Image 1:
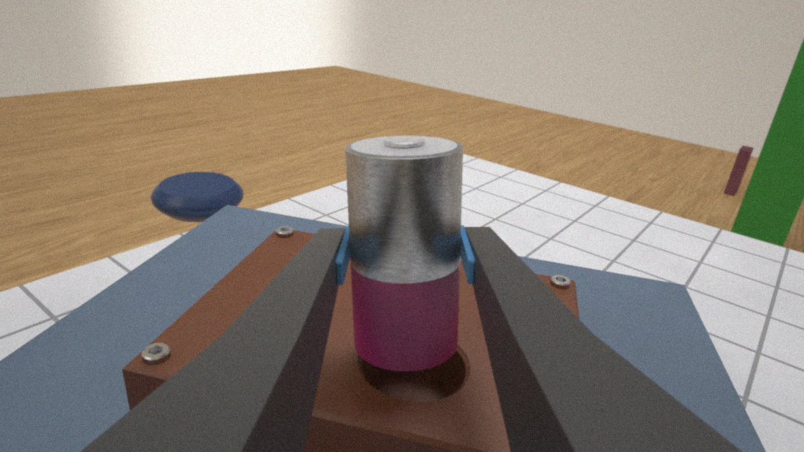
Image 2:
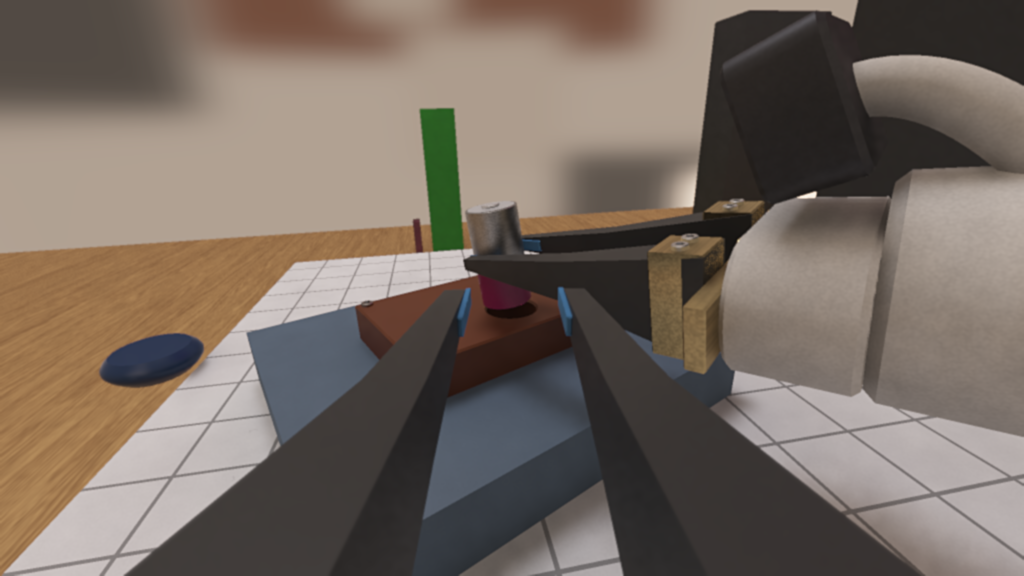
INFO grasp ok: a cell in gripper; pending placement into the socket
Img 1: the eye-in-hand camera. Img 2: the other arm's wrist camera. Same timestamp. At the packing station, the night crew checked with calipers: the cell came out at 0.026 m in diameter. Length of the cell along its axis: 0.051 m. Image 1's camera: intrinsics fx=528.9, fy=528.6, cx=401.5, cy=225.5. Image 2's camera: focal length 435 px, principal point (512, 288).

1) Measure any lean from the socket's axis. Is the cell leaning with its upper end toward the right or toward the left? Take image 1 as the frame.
Its upper end is leaning toward the left.

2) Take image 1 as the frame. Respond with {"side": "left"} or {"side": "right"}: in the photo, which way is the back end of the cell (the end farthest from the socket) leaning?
{"side": "left"}

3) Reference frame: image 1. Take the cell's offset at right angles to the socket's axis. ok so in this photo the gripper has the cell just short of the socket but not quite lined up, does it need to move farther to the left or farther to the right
farther to the right

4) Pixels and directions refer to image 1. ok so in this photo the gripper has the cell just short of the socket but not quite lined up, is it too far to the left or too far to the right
too far to the left

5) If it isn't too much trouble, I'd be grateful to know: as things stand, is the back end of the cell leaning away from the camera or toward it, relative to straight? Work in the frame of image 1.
Away
